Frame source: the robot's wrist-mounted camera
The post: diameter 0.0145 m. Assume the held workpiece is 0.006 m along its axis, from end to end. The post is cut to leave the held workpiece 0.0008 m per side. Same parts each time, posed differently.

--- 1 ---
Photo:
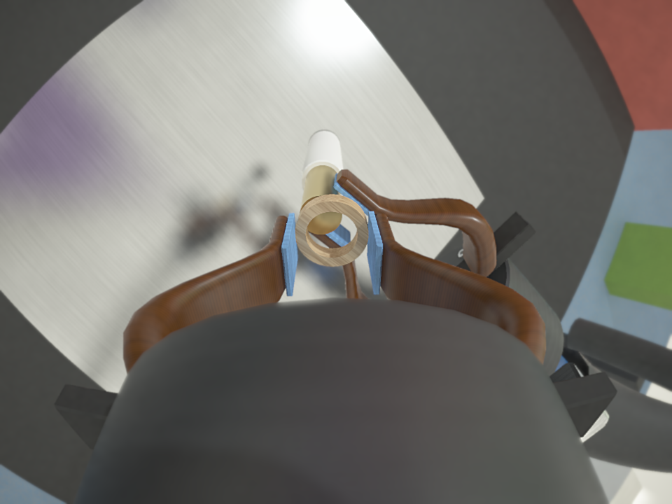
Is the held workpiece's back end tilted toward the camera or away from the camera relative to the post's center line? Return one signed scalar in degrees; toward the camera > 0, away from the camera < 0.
0

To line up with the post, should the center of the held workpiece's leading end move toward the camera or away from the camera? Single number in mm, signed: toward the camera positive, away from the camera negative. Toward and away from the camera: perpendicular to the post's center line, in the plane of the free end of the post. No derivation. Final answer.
1.1

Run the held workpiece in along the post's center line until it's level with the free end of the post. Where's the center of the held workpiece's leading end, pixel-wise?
(332, 218)

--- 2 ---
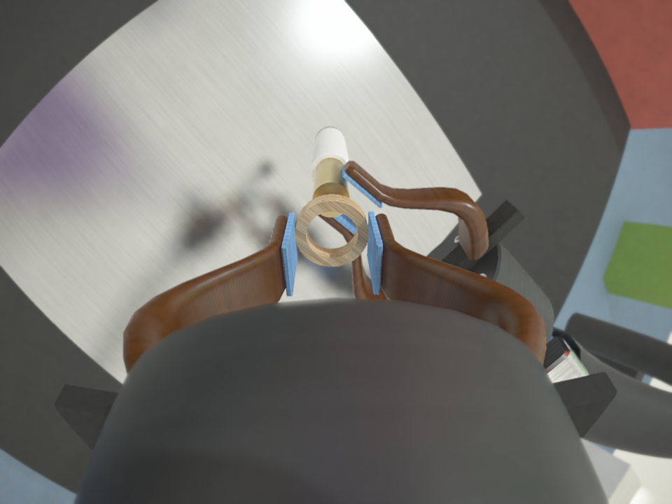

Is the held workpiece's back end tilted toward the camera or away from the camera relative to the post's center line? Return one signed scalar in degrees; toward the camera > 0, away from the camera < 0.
0

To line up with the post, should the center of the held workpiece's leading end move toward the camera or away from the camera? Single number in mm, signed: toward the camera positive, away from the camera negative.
0.0

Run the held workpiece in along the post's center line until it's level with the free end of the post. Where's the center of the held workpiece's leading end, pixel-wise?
(331, 200)

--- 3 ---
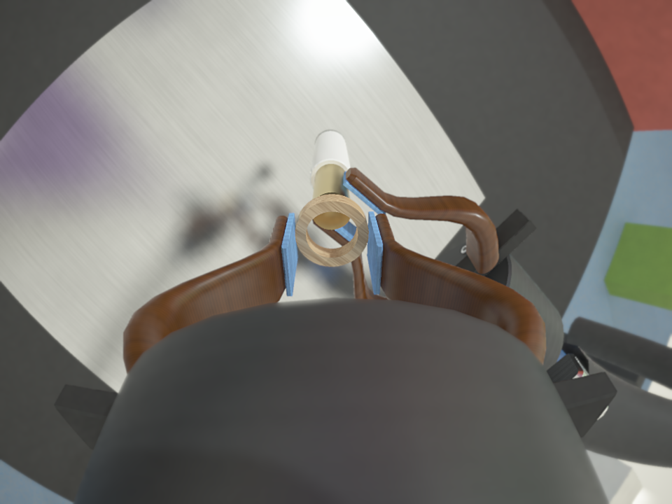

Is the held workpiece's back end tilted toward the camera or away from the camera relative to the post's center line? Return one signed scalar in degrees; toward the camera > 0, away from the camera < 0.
0

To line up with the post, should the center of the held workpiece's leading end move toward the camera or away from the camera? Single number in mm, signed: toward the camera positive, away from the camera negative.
0.3

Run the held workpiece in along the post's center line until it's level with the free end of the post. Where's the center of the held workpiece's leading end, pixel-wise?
(331, 212)

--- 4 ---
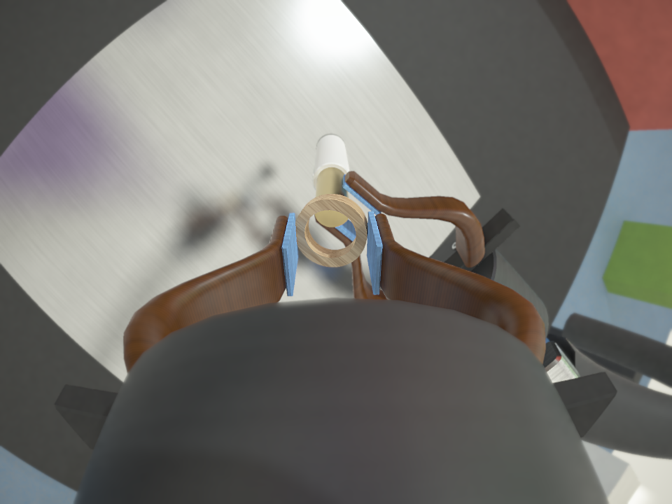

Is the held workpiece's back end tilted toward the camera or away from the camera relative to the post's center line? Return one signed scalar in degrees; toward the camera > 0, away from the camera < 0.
4

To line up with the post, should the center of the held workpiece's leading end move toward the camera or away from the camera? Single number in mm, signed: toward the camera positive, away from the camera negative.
-5.7

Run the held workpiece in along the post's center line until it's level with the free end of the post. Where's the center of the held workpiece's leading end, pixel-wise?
(332, 197)

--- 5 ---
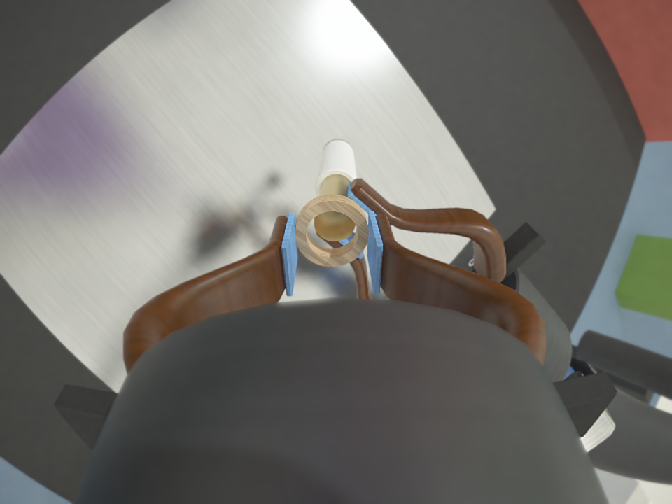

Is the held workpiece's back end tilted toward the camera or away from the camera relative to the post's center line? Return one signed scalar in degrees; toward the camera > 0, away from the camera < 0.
0

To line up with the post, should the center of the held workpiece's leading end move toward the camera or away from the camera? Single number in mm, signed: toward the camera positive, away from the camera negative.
-1.9

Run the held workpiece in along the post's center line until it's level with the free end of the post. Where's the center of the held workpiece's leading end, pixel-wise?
(332, 217)

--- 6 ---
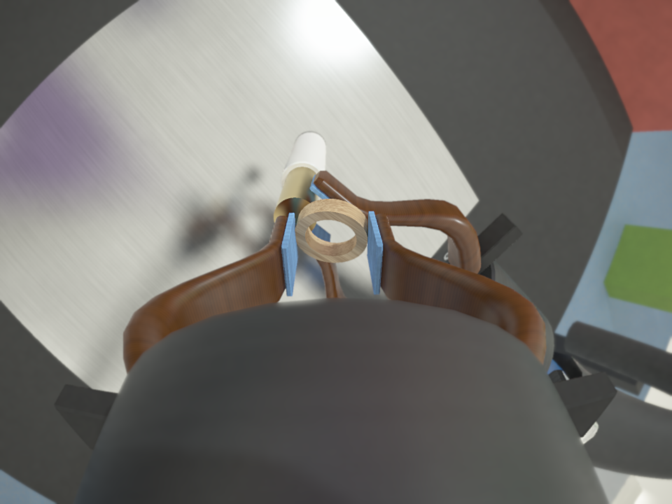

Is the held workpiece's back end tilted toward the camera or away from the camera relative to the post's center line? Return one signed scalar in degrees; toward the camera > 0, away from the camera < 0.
-19

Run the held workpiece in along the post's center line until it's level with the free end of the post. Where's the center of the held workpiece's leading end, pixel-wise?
(332, 220)

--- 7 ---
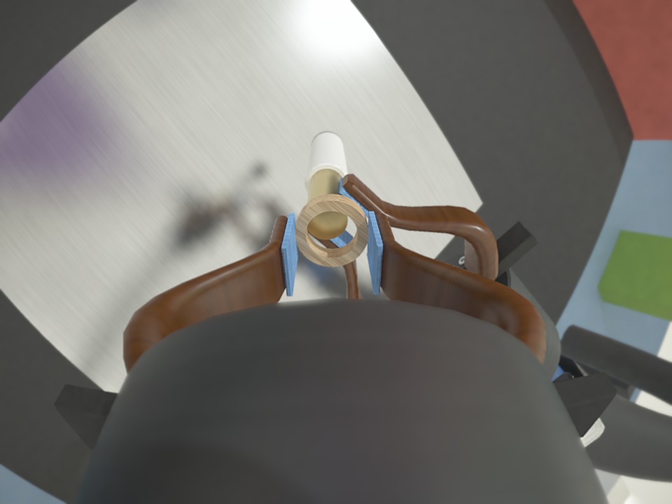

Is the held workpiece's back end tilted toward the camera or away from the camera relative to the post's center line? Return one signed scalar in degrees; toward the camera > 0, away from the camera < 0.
1

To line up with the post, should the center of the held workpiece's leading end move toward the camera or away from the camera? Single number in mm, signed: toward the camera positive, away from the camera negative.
0.1

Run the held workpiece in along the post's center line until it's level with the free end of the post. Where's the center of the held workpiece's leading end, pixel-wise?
(331, 221)

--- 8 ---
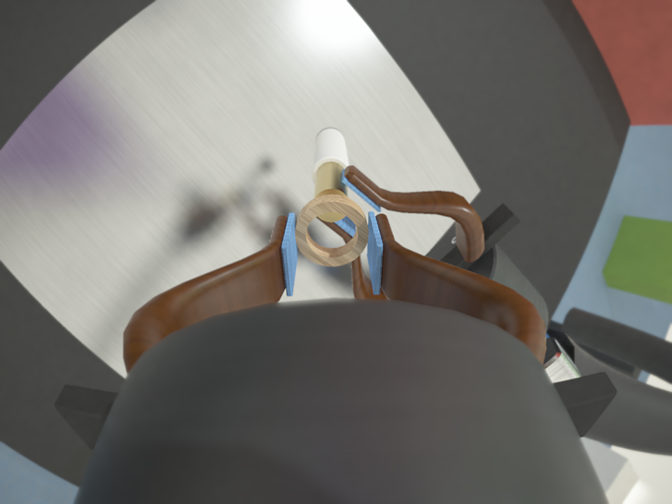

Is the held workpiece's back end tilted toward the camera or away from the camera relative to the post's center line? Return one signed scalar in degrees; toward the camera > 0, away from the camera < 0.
0

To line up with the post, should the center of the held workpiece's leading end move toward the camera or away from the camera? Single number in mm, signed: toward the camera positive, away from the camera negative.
-4.3

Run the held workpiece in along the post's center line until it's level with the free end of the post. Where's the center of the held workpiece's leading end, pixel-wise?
(331, 195)
